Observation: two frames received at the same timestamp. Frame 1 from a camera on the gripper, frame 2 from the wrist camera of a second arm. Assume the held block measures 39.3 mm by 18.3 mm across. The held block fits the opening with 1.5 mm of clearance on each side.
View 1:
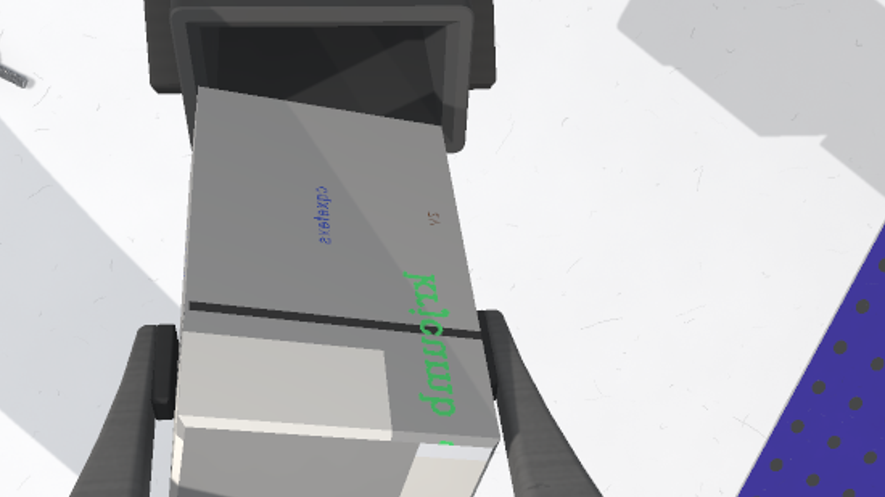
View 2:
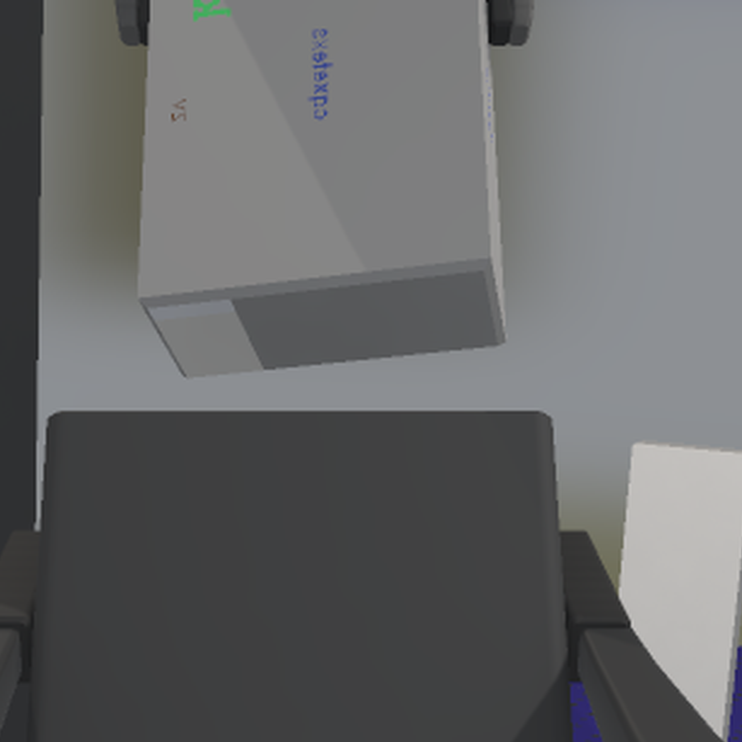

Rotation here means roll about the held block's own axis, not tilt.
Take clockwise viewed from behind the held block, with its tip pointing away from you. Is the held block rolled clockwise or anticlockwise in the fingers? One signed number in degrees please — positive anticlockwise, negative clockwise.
-12
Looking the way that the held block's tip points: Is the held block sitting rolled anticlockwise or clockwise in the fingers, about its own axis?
Clockwise
